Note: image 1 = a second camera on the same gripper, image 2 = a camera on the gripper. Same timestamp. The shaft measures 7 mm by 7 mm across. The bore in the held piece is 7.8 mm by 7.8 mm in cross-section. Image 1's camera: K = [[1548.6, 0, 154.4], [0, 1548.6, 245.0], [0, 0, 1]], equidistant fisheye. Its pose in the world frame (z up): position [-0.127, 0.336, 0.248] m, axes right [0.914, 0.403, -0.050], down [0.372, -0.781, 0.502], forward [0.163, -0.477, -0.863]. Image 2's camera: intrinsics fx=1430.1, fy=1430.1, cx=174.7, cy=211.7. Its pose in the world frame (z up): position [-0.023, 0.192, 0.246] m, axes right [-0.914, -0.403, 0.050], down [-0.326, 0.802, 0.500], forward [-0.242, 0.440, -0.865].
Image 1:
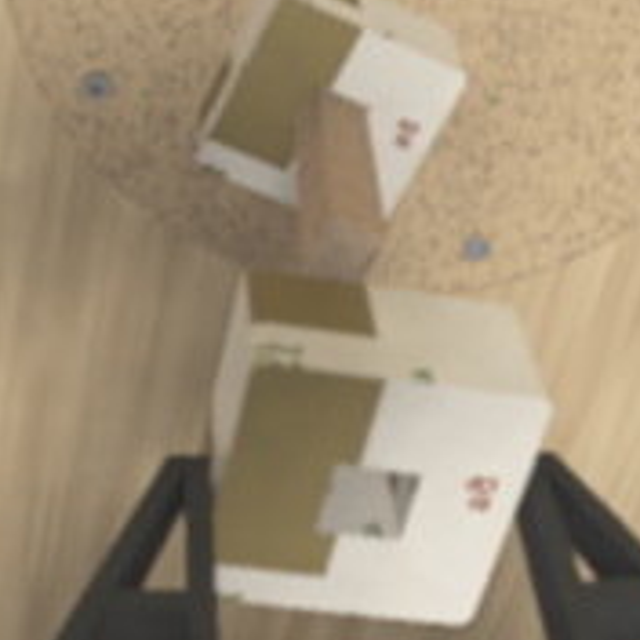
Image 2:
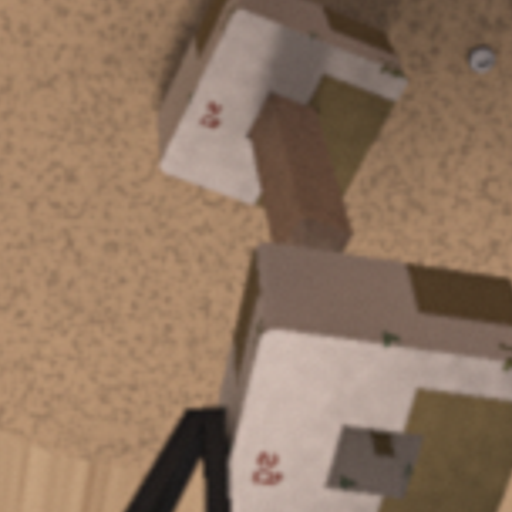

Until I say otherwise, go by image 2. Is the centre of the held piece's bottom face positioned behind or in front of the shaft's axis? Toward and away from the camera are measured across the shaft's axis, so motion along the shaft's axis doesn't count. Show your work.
Image 2: leading end at (355, 365), shaft at (315, 253)
Image 1: leading end at (351, 402), shaft at (345, 257)
Let g be the gap along the axis, d the offset away from image 2's camera, and s the offset to the right in image 2
s ≈ 1.1 mm
In image 2 it looks 12.1 mm out along the axis: 0.54 g + 0.84 d - 0.01 s = 12.1
In image 1 it looks 13.8 mm out along the axis: 0.51 g - 0.85 d + 0.1 s = 13.8
Solving: g = 24.6 mm, d = -1.4 mm
Final answer: In front
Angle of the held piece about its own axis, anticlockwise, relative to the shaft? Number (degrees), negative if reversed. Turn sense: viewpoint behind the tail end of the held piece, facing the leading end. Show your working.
Across its leading end, its midline runs from (229, 348) to (480, 383)
Matched to the shaft, that would run from (239, 322) to (468, 407)
So it's rolled about 14° anticlockwise
Final answer: 14
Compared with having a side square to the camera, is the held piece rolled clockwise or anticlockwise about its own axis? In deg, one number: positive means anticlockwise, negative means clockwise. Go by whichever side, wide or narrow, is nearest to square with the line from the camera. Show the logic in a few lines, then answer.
Across its leading end, its midline runs from (229, 348) to (480, 383)
Square to the camera, that would run from (229, 387) to (484, 343)
So it's rolled about 22° clockwise
Final answer: -22
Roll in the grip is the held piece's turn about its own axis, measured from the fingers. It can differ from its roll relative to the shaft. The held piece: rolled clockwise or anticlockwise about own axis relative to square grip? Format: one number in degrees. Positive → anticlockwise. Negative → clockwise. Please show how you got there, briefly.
Across its leading end, its midline runs from (229, 348) to (480, 383)
Square in the fingers, that would run from (227, 365) to (484, 365)
So it's rolled about 10° clockwise
Final answer: -10
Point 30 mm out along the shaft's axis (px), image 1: (363, 423)
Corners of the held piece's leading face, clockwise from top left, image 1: (243, 265), (520, 305), (445, 522), (190, 491)
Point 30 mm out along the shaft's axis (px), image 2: (356, 411)
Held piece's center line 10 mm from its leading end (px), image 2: (367, 427)
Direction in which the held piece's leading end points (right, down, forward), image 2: [0.00, -0.50, 0.87]
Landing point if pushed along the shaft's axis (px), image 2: (322, 242)
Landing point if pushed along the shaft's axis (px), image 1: (338, 269)
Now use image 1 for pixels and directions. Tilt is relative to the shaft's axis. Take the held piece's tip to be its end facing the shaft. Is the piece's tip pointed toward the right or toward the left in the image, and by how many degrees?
Toward the left, 3°
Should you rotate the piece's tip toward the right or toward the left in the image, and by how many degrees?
Toward the right, 3°
